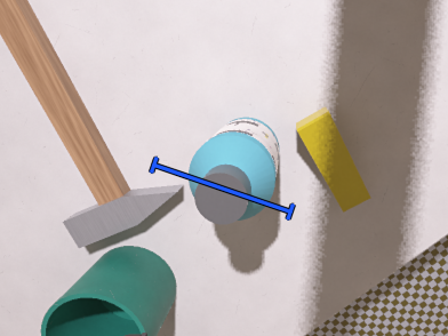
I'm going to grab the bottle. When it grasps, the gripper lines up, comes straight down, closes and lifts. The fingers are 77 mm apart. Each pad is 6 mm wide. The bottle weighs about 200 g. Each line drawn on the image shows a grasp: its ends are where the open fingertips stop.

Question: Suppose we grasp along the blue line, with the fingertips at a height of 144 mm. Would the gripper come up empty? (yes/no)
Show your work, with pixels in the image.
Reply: Open fingertips: (154, 164) and (290, 211)
Way in: clear.
The fingers overlap it by 10 mm from their tips.
Width at the pads: 27 mm
Once gripped, the pads press on it about 5° from head-on.
Weight: about 200 g
Center of mass: (239, 165), 3 mm horizontally from the middle of where it's gripped
The pads can hold that.
Answer: no
